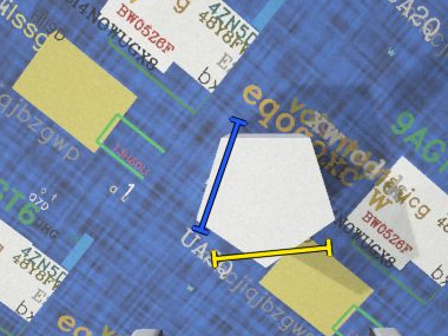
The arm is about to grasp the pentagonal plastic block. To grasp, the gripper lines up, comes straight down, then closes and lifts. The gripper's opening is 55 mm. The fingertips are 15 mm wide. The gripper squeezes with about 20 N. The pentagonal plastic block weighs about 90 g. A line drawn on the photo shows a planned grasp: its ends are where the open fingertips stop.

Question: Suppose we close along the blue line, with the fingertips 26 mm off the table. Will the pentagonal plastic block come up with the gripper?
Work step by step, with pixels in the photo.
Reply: Open fingertips: [200, 230] and [238, 121]
Way in: clear.
The fingers overlap it by 14 mm from their tips.
Width at the pads: 44 mm
Once gripped, the pads press on it about 20° from head-on.
Weight: about 90 g
Center of mass: [265, 189], 23 mm horizontally from the middle of where it's gripped
The pads can hold that.
Answer: Yes.
